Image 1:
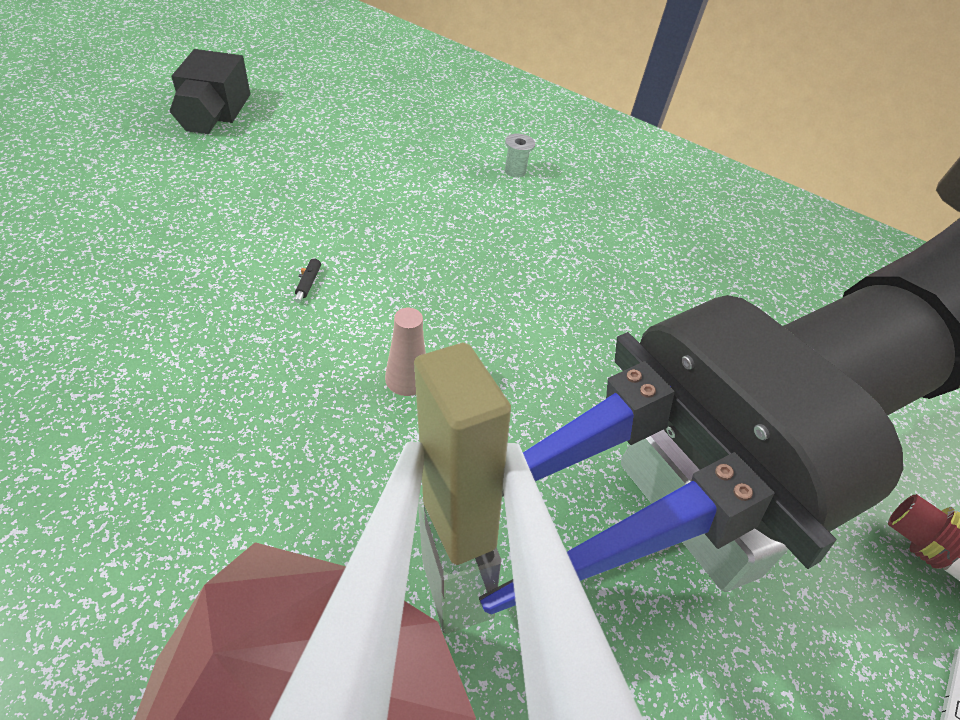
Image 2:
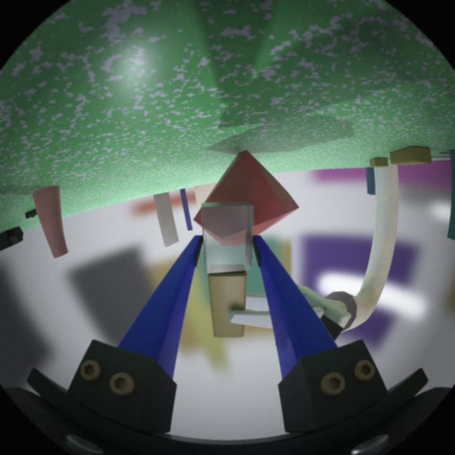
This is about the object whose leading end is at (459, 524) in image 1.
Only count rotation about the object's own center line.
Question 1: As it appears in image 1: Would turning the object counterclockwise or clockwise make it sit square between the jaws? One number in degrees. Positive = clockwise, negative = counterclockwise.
25
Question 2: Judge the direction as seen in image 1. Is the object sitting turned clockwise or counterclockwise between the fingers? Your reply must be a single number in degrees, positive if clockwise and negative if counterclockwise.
-25
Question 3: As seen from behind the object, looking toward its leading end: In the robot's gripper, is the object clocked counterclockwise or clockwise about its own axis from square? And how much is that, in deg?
counterclockwise, 25°
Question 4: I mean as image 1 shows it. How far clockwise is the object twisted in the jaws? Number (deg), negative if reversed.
-25
